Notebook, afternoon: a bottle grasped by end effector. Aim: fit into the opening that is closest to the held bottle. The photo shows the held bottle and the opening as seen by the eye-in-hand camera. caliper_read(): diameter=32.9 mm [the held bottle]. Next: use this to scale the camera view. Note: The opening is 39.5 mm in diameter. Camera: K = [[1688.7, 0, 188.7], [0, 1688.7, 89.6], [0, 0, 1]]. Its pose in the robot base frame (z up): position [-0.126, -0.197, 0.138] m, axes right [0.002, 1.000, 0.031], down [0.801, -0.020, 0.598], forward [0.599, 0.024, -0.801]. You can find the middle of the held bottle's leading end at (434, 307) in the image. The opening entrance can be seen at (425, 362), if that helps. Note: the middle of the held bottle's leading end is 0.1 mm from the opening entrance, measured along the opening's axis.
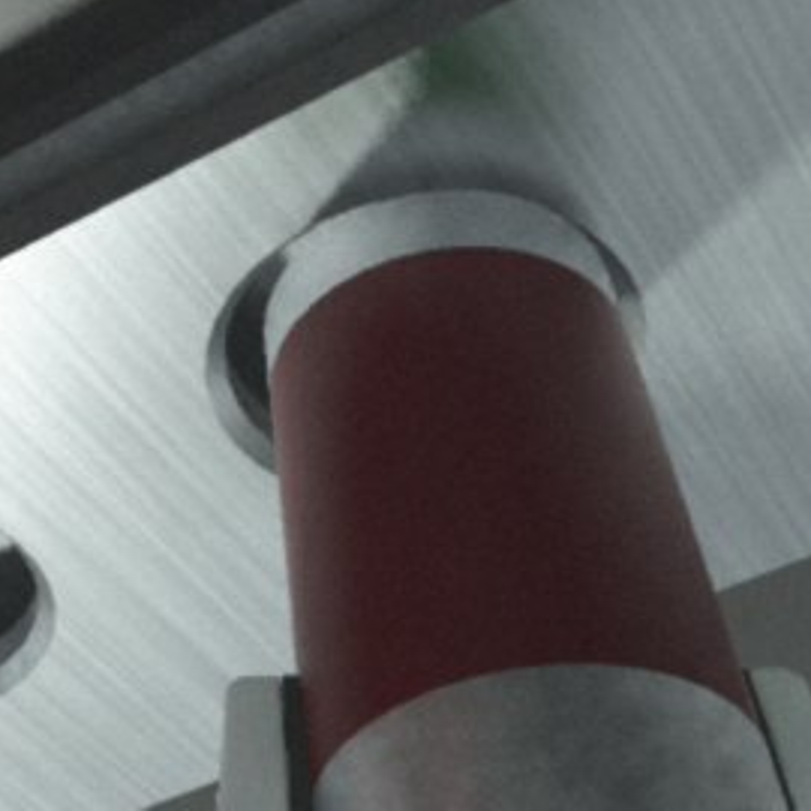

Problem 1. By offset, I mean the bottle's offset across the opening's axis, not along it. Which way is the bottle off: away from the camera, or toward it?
toward
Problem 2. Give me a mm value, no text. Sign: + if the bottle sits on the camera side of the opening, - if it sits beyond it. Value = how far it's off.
7.3
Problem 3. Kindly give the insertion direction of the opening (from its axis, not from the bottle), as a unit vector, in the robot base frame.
[0.00, 0.00, -1.00]
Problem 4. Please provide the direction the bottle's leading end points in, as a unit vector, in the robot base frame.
[0.00, 0.00, -1.00]
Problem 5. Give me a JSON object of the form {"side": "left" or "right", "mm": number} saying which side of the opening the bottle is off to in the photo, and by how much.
{"side": "right", "mm": 1.9}
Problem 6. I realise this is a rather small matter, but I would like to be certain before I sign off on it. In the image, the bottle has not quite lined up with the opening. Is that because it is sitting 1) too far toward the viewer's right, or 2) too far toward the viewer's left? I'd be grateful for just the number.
1
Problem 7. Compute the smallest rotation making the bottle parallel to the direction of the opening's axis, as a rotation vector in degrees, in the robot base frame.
[0, 0, 0]
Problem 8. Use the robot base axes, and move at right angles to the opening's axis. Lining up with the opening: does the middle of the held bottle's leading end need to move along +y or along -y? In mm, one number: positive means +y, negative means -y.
-0.2
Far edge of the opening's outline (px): (451, 489)
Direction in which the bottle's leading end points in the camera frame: [-0.03, -0.60, 0.80]
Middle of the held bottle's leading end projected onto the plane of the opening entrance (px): (434, 306)
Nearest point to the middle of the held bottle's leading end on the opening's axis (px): (425, 363)
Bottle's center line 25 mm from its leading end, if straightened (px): (478, 517)
